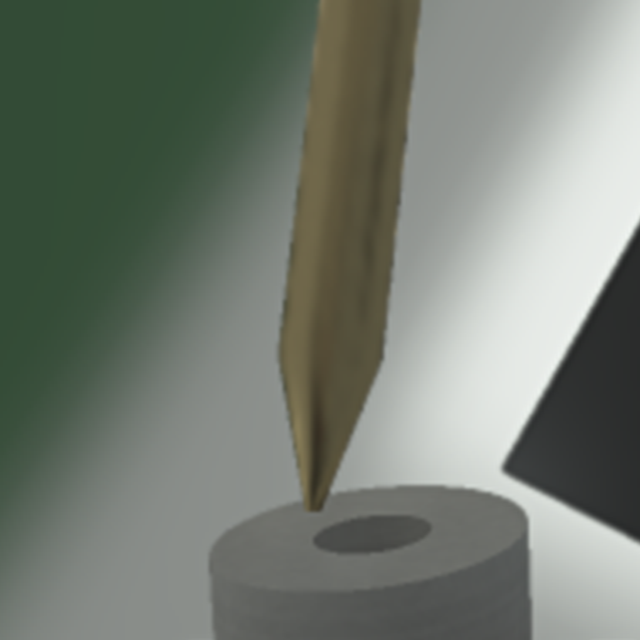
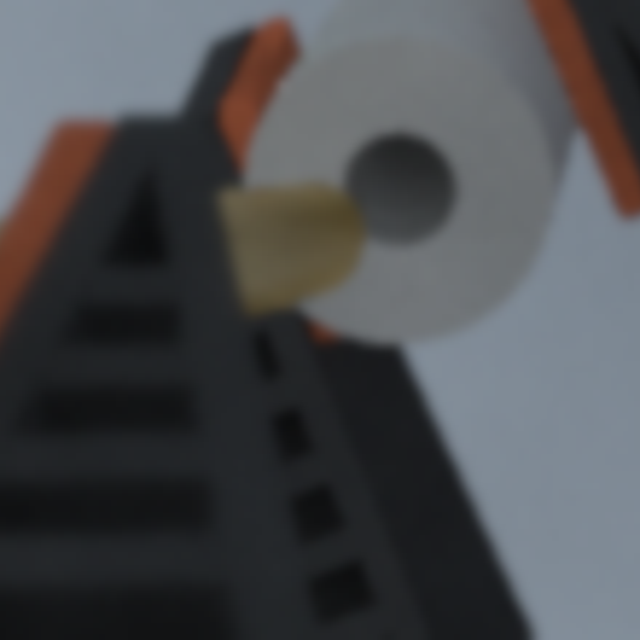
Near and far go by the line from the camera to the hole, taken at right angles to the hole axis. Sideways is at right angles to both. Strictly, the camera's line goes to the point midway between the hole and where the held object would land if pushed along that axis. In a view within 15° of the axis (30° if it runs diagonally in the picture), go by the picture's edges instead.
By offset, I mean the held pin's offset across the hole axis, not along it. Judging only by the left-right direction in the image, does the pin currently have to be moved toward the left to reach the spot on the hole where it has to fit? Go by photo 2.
No
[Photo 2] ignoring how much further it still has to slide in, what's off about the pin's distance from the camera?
it's too far
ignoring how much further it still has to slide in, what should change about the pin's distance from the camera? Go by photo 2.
make it closer
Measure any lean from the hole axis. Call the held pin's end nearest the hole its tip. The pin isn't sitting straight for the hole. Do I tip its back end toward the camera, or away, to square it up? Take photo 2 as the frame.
Away
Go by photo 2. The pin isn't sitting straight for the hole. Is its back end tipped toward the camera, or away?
Toward
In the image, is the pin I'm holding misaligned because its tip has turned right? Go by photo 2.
Yes
